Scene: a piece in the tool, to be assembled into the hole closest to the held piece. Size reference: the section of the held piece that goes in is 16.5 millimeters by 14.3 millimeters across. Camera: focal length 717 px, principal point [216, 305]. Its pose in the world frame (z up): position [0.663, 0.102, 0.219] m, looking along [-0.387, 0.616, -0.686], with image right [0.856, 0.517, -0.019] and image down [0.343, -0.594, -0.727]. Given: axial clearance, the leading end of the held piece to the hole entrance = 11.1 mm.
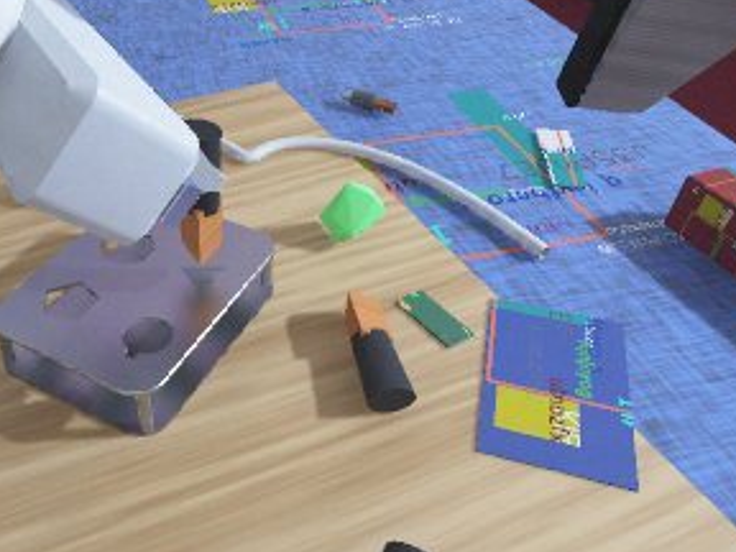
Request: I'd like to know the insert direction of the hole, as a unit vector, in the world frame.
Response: [0.00, 0.00, -1.00]
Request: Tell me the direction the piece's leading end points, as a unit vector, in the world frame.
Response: [0.00, 0.00, -1.00]
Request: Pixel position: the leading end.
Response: [201, 255]
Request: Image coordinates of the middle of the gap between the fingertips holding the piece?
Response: [204, 164]
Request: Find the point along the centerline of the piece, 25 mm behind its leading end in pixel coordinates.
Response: [199, 203]
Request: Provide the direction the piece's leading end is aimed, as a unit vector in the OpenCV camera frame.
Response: [0.02, 0.73, 0.69]
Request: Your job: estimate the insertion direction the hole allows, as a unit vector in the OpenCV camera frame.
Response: [0.02, 0.73, 0.69]
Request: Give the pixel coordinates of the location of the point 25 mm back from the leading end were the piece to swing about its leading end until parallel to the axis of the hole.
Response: [199, 203]
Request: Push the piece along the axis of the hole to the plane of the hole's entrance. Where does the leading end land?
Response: [202, 276]
